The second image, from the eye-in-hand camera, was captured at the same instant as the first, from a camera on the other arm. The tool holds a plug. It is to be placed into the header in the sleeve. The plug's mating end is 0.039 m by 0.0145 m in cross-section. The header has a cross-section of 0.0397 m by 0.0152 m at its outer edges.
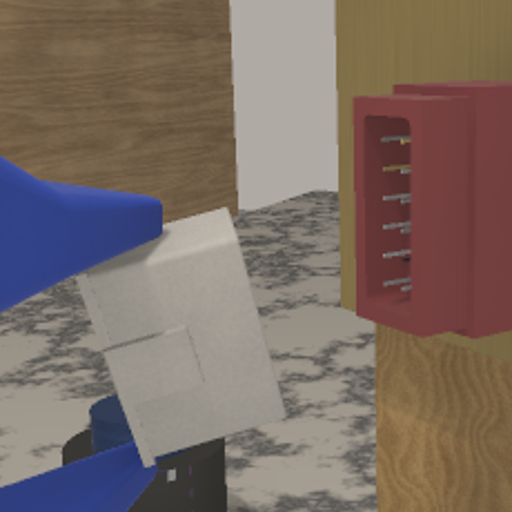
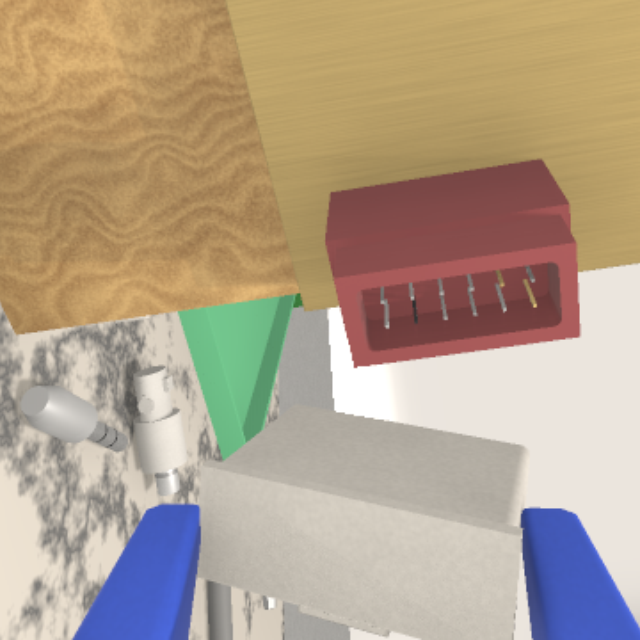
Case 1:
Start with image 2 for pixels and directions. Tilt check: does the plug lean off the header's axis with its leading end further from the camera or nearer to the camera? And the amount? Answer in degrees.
Further, 26 deg
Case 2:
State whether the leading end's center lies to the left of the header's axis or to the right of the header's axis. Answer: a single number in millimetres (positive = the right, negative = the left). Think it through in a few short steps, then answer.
Leading end at (401, 467), header at (459, 308)
Gap along the axis ≈ 34.0 mm
Pushed straight in, it lands at (393, 338)
Its miss has a component of 69.3 px to the left
Scale that way ≈ 4.99 px/mm
Offset = 69.3 / 4.99 = 13.9 mm
Answer: -13.9
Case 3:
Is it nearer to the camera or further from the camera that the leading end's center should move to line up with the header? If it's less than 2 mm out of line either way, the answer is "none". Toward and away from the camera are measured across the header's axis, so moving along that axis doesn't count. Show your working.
Image 2: leading end at (401, 467), header at (459, 308)
Image 1: leading end at (257, 314), header at (387, 215)
Let g be the gap along the axis, d the offset away from image 2's camera, and s the offset to the right in image 2
s ≈ -13.9 mm
In image 2 it looks 22.8 mm out along the axis: 0.57 g + 0.82 d + 0.07 s = 22.8
In image 1 it looks 25.9 mm out along the axis: 0.8 g - 0.59 d - 0.14 s = 25.9
Solving: g = 33.9 mm, d = 5.4 mm
Answer: Nearer
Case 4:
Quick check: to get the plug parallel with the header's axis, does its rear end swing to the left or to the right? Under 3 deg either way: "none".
Right
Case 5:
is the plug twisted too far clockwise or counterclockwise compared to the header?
clockwise
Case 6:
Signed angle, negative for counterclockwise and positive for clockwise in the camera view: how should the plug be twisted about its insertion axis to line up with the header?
-10°
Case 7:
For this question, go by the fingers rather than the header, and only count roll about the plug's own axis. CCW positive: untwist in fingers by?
+4°
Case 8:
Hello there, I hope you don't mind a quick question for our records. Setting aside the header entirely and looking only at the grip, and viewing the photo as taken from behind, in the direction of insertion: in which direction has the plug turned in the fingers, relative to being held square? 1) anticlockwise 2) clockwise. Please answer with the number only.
2
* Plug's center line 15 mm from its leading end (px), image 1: (178, 336)
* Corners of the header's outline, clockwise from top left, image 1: (363, 114), (410, 118), (411, 317), (366, 303)
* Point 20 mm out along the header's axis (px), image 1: (304, 226)
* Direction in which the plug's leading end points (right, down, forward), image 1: [0.95, -0.27, 0.12]
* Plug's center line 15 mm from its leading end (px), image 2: (374, 510)
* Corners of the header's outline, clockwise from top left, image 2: (354, 290), (558, 260), (562, 325), (367, 352)
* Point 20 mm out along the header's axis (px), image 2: (473, 374)
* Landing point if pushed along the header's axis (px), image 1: (402, 286)
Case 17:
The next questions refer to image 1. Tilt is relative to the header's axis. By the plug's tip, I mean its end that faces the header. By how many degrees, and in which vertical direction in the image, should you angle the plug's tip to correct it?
7° down
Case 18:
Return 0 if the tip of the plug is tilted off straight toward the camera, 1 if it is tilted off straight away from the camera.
0
